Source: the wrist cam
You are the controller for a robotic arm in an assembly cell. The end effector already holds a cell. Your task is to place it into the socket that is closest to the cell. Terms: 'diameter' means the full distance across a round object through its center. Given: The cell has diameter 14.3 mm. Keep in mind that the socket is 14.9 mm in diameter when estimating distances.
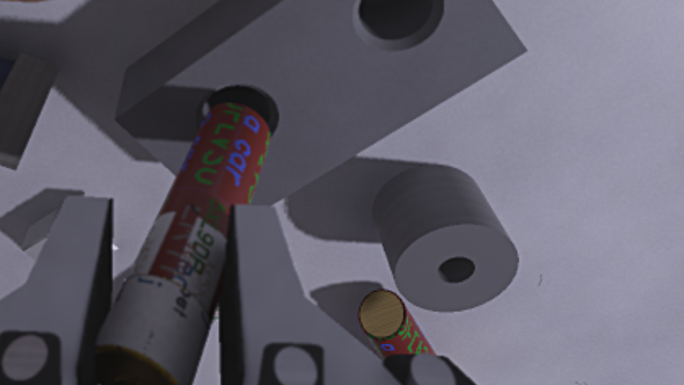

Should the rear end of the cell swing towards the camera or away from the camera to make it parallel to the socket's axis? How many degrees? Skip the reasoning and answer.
Towards, 1 degree
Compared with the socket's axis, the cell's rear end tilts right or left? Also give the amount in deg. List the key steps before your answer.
Tip at (237, 129)
30 mm back along its center line: (187, 253)
If it were straight, that would be at (248, 255)
The difference has a component of 61.2 px left
At about 6.18 px/mm, that's 61.2 / 6.18 = 9.9 mm
Its rear end leans asin(9.9 / 30) = 19° that way, so its tip points right
Final answer: Left, 19 degrees
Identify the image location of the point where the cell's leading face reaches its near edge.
(234, 101)
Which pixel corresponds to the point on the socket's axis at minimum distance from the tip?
(237, 128)
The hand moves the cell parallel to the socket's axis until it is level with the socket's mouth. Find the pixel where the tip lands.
(236, 119)
